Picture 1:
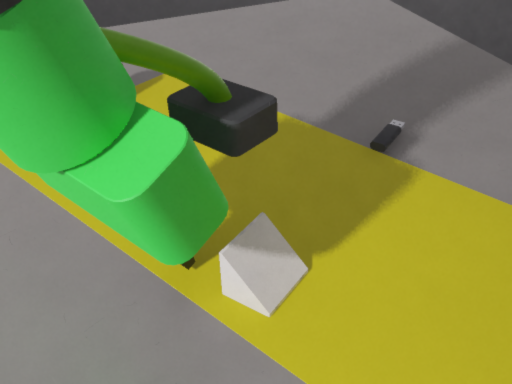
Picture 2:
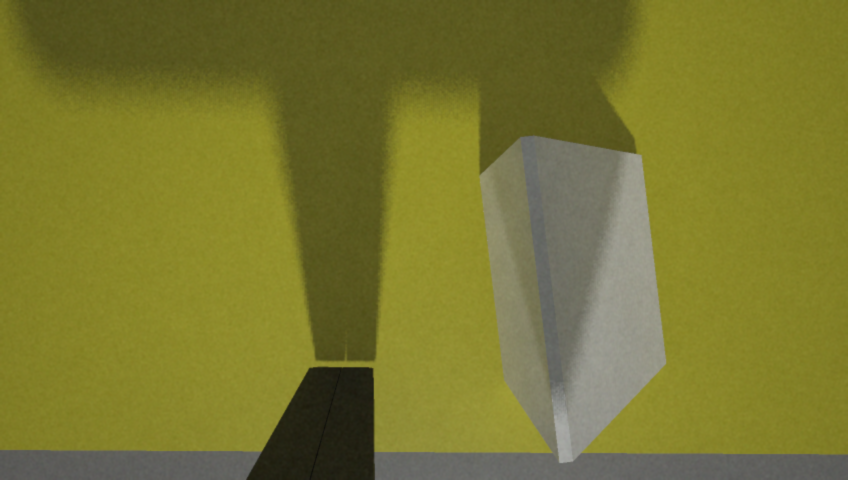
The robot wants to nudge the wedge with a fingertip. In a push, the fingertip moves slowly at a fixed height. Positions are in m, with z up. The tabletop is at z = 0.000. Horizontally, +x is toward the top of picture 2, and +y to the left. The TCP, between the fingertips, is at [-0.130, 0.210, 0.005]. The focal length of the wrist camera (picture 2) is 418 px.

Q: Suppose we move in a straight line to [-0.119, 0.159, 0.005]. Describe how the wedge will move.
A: It slides, and turns counterclockwise by about 40° (seen from above).
